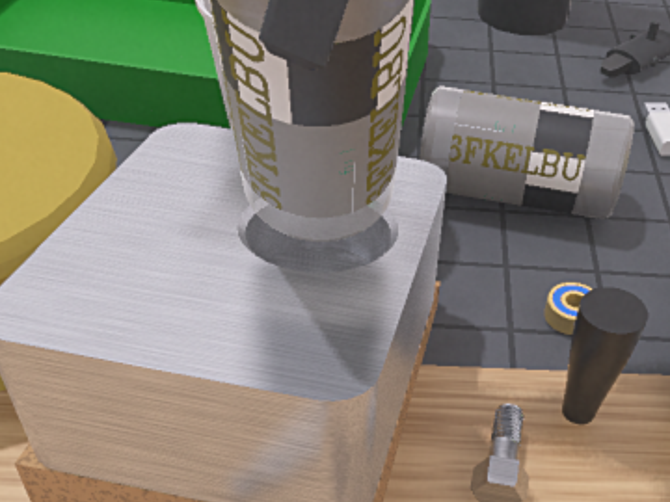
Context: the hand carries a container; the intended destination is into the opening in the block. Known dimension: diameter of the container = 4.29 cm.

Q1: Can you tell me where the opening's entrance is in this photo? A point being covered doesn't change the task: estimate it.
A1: (318, 226)
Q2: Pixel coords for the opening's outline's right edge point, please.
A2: (391, 227)
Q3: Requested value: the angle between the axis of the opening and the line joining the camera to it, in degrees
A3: 59
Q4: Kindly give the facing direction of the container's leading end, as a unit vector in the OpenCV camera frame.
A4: [-0.09, 0.34, 0.94]
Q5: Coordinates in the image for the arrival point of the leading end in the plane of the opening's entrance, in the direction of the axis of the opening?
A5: (320, 226)
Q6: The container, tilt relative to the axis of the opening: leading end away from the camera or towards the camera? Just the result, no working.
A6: away
